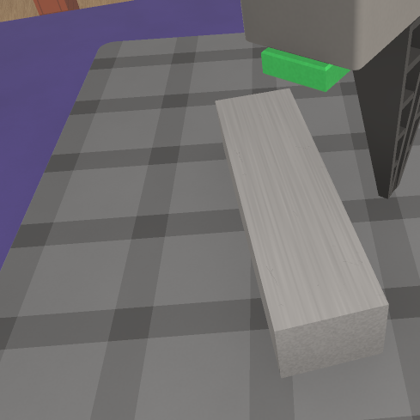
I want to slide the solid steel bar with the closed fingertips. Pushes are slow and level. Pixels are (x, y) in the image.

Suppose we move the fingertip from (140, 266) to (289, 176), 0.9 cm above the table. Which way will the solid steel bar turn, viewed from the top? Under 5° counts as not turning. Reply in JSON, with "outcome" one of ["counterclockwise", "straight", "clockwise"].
{"outcome": "clockwise"}
